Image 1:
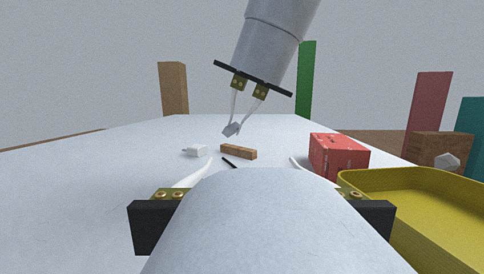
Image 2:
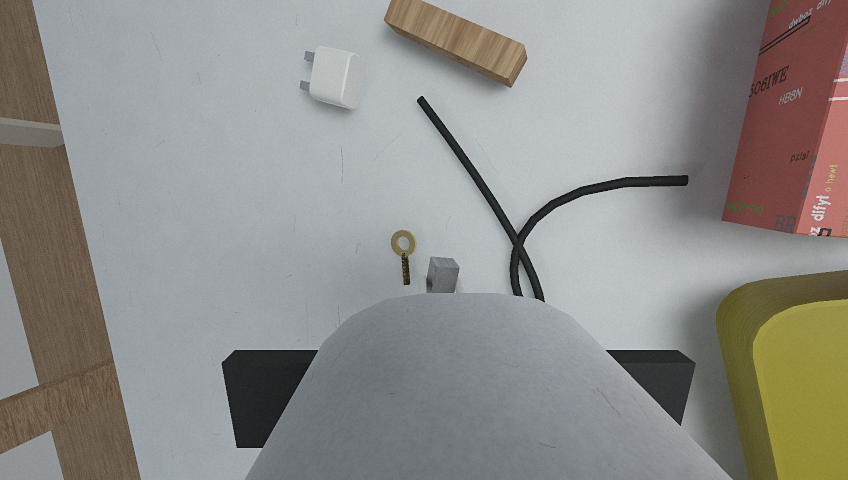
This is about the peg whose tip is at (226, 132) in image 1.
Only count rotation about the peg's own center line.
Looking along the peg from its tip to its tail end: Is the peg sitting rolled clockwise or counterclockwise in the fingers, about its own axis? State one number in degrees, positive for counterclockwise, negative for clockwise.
-11
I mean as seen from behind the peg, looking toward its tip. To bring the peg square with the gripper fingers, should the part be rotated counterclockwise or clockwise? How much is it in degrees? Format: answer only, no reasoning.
Clockwise, 11 deg
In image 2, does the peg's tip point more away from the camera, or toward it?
Away
